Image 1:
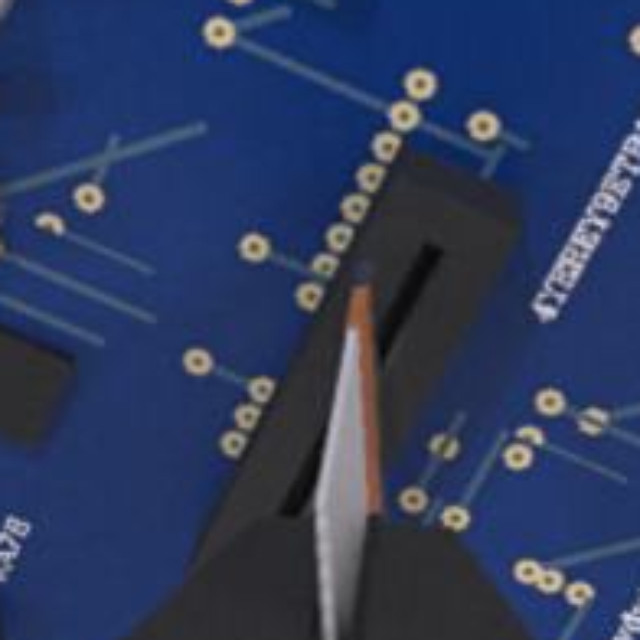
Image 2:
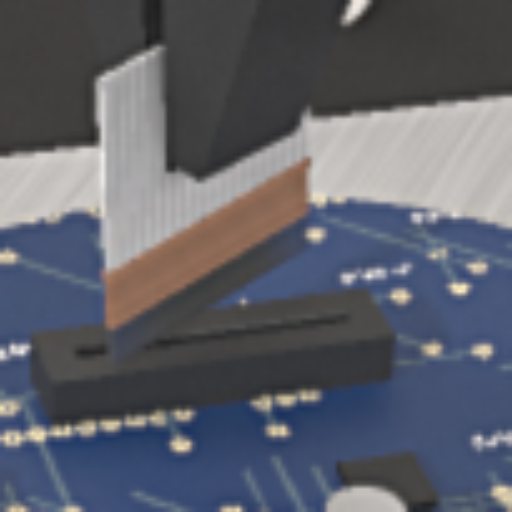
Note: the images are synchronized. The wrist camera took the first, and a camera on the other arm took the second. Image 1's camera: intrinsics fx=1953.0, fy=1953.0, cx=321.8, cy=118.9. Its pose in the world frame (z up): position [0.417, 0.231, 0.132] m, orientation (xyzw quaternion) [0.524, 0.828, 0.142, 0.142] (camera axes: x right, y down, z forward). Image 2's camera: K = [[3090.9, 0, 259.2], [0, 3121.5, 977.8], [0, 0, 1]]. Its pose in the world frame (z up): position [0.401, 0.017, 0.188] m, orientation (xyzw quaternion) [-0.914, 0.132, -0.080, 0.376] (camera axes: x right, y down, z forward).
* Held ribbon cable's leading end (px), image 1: (376, 450)
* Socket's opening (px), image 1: (344, 416)
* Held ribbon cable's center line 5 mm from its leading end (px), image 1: (371, 490)
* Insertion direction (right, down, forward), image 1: [0.08, -0.38, 0.92]
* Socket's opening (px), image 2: (213, 333)
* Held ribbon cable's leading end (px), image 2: (210, 303)
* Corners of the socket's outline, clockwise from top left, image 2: (75, 348), (343, 312), (348, 319), (79, 356)
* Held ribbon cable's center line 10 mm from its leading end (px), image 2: (209, 211)
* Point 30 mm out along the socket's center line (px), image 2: (226, 35)
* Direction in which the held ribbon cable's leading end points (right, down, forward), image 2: [0.00, 0.67, 0.74]
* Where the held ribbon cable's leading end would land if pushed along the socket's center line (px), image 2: (209, 318)
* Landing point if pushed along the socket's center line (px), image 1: (378, 436)

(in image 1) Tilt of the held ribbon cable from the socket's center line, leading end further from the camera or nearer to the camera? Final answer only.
Further

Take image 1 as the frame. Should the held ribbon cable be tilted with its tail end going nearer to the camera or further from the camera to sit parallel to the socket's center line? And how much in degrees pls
4 degrees further

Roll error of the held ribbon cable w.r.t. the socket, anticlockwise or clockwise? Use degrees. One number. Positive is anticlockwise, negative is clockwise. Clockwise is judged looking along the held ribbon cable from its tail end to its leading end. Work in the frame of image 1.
+28

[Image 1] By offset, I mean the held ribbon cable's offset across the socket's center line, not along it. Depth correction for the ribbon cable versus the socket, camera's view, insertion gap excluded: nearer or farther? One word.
nearer

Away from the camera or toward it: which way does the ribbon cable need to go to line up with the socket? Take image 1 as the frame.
toward

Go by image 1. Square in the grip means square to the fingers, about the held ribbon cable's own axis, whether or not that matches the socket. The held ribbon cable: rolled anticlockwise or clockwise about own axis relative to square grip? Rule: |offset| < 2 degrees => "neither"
Anticlockwise

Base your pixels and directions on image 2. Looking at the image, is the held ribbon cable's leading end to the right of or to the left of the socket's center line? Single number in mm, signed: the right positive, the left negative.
0
